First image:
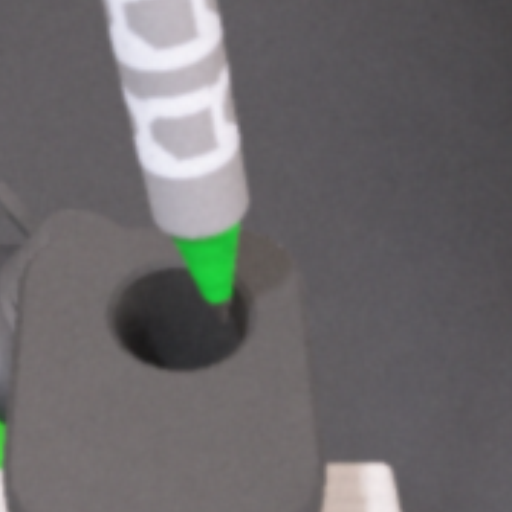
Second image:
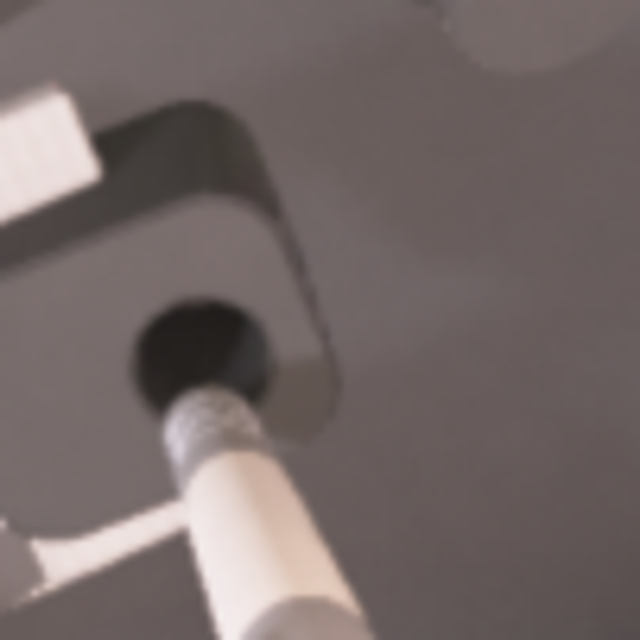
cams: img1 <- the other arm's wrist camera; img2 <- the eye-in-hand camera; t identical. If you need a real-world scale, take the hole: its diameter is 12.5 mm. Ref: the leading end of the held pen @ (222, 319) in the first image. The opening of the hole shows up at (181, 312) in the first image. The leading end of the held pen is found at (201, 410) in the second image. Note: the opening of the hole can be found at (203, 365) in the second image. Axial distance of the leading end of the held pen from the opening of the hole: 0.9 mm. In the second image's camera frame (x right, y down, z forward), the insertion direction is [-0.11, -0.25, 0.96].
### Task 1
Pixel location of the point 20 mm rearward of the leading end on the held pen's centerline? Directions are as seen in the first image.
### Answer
(188, 144)
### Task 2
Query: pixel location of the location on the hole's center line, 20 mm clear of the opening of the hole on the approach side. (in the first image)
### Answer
(181, 148)
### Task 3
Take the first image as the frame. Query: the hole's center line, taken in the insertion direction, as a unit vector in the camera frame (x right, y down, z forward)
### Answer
[0.01, 0.69, 0.73]
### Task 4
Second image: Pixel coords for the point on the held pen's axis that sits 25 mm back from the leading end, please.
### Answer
(218, 452)
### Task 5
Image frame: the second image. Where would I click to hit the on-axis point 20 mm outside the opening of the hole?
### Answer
(214, 434)
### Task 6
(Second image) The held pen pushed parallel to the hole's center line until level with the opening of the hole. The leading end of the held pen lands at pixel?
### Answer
(200, 407)
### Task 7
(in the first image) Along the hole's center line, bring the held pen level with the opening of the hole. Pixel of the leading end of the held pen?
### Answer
(222, 326)
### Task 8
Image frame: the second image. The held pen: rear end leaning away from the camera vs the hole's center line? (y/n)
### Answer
No
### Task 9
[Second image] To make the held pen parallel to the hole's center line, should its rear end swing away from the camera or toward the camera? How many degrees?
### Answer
9.9° away
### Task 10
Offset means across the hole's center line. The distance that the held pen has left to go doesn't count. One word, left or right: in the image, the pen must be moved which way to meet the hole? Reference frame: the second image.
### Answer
right
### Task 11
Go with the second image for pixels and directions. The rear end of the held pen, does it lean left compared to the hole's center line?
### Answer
No
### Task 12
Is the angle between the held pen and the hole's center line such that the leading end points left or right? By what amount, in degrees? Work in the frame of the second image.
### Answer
2.1° left
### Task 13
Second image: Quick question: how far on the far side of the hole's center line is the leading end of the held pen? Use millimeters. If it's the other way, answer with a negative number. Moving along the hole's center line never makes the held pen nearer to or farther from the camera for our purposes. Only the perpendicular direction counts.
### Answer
4.0
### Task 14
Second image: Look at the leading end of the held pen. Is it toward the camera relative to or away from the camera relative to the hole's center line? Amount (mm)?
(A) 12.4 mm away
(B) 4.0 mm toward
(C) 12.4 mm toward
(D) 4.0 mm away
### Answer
D
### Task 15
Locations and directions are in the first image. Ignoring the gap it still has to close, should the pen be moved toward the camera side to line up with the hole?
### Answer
No
